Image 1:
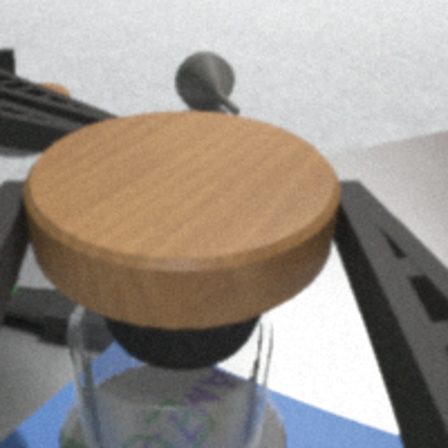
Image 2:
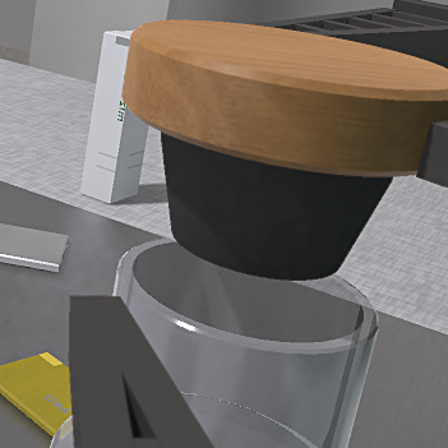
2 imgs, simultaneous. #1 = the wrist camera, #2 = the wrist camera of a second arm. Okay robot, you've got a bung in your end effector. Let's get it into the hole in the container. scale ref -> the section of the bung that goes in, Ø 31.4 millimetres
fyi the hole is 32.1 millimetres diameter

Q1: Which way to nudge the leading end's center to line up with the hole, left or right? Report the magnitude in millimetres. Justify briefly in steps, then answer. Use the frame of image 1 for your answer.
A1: Leading end at (182, 317), hole at (170, 327)
Gap along the axis ≈ 5.1 mm
Pushed straight in, it lands at (182, 339)
Its miss has a component of 11.8 px right
Scale that way ≈ 5.85 px/mm
Offset = 11.8 / 5.85 = 2.0 mm
Answer: left, 2.0 mm
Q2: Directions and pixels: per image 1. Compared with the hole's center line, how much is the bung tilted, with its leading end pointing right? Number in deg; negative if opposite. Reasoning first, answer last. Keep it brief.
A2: Leading end at (182, 317)
20 mm back along its center line: (181, 216)
If it were straight, that would be at (182, 217)
The difference has a component of 0.2 px left
At about 6.91 px/mm, that's 0.2 / 6.91 = 0.0 mm
Its rear end leans asin(0.0 / 20) = 0° that way
Answer: 0
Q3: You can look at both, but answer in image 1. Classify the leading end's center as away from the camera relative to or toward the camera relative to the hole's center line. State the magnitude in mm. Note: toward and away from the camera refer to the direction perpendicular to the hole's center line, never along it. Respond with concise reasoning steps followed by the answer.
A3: Image 1: leading end at (182, 317), hole at (170, 327)
Image 2: leading end at (254, 244), hole at (245, 285)
Let g be the gap along the axis, d the offset away from image 1's camera, and s the offset to the right in image 1
s ≈ 2.0 mm
In image 1 it looks 1.6 mm out along the axis: 0.72 g + 0.7 d - 0.01 s = 1.6
In image 2 it looks 6.1 mm out along the axis: 0.92 g - 0.31 d + 0.22 s = 6.1
Solving: g = 5.1 mm, d = -3.0 mm
Answer: toward, 3.0 mm
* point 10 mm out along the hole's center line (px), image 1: (169, 284)
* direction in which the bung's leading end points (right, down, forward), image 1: [0.00, 0.94, 0.35]
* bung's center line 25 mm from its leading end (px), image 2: (290, 73)
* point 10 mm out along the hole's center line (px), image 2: (259, 219)
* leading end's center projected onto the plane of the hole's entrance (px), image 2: (247, 276)
